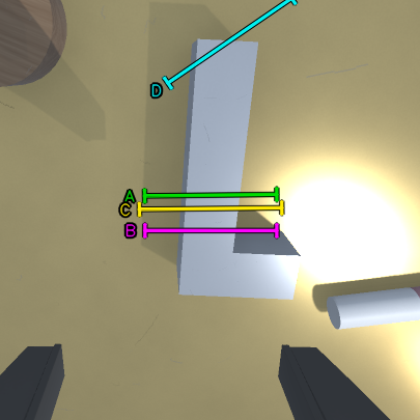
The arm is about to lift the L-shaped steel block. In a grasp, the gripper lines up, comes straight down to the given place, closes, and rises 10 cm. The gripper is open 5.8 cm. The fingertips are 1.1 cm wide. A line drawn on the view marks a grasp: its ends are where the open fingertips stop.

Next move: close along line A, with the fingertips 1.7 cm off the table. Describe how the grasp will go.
It's held firmly, and lifts cleanly.
